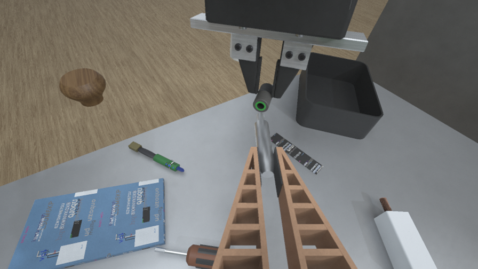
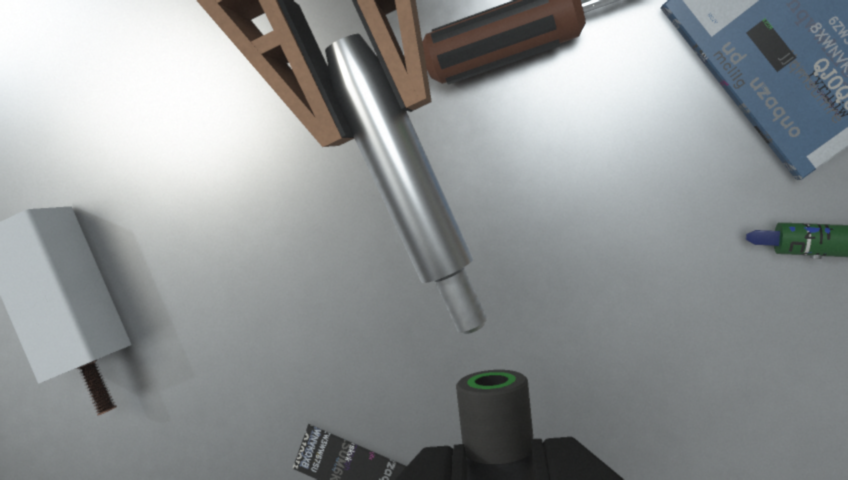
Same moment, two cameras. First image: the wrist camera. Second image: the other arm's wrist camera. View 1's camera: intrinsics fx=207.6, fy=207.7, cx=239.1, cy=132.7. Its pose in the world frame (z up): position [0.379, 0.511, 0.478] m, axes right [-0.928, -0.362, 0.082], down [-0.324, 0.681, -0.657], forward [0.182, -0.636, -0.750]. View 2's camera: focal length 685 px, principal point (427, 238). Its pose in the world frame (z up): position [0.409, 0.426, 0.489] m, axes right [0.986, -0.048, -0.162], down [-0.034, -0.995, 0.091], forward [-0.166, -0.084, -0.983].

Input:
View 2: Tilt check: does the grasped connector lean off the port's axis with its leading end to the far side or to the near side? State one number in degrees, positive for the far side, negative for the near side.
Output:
1
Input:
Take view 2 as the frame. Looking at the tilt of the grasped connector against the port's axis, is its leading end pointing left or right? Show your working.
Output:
Leading end at (474, 328)
50 mm back along its center line: (347, 53)
If it were straight, that would be at (442, 26)
The difference has a component of 96.8 px left
At about 6.19 px/mm, that's 96.8 / 6.19 = 15.6 mm
Its rear end leans asin(15.6 / 50) = 18° that way, so its leading end points right
Answer: Right
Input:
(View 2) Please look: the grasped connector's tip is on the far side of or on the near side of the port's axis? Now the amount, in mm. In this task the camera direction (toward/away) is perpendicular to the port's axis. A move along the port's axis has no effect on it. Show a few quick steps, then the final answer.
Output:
View 2: leading end at (474, 328), port at (491, 380)
View 1: leading end at (260, 114), port at (260, 106)
Let g be the gap along the axis, d the offset away from view 2's camera, and s the offset to the right in view 2
s ≈ -2.0 mm
In view 2 it looks 8.8 mm out along the axis: 0.95 g + 0.32 d = 8.8
In view 1 it looks 5.9 mm out along the axis: 0.62 g + 0.76 d + 0.19 s = 5.9
Solving: g = 8.9 mm, d = 1.0 mm
Answer: Far side, 1.0 mm
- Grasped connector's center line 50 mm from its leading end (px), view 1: (267, 171)
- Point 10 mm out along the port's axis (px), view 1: (257, 114)
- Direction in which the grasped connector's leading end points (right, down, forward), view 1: [-0.01, -0.69, 0.72]
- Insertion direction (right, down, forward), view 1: [0.31, -0.67, 0.68]
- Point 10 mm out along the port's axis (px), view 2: (485, 322)
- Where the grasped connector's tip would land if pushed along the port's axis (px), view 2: (479, 379)
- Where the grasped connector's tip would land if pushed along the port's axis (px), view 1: (263, 107)
